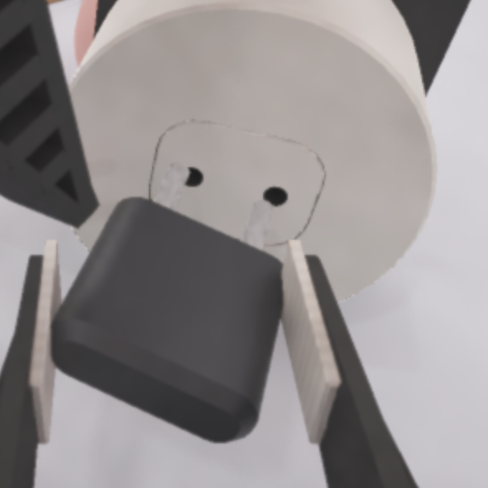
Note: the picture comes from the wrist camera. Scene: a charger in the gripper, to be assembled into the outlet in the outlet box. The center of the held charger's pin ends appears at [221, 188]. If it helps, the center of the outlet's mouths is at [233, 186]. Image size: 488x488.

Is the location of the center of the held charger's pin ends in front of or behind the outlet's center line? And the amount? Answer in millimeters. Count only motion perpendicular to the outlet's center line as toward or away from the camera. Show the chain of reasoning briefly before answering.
Tip at [221, 188], outlet at [233, 186]
Gap along the axis ≈ 9.0 mm
Pushed straight in, it lands at [225, 164]
Its miss has a component of 20.9 px toward the viewer
Scale that way ≈ 3.73 px/mm
Offset = 20.9 / 3.73 = 5.6 mm
=> In front, 5.6 mm
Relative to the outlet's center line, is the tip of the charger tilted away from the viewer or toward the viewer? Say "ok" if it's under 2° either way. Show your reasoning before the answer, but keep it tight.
Tip at [221, 188]
50 mm back along its center line: [154, 366]
If it were straight, that would be at [186, 374]
The difference has a component of 0.5 px toward the viewer
At about 4.07 px/mm, that's 0.5 / 4.07 = 0.1 mm
Its rear end leans asin(0.1 / 50) = 0° that way
=> ok
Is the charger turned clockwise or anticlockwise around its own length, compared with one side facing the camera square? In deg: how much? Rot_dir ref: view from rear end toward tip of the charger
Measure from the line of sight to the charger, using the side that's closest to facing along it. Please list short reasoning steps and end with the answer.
Across its tip, its midline runs from [170, 165] to [272, 211]
Square to the camera, that would run from [169, 169] to [274, 207]
So it's rolled about 5° clockwise
=> Clockwise, 5°
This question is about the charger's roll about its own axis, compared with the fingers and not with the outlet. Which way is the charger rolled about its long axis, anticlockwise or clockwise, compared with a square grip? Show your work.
Across its tip, its midline runs from [170, 165] to [272, 211]
Square in the fingers, that would run from [167, 178] to [276, 199]
So it's rolled about 17° clockwise
=> Clockwise
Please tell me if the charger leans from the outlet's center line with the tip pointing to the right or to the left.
Right
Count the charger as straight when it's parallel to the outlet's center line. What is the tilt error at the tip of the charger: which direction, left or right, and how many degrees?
Right, 6°
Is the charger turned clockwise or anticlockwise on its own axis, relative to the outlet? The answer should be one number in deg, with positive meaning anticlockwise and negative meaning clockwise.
-10
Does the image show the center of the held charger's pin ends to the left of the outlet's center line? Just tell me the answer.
Yes
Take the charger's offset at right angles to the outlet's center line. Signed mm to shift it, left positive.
-2.5 mm
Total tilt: 6°
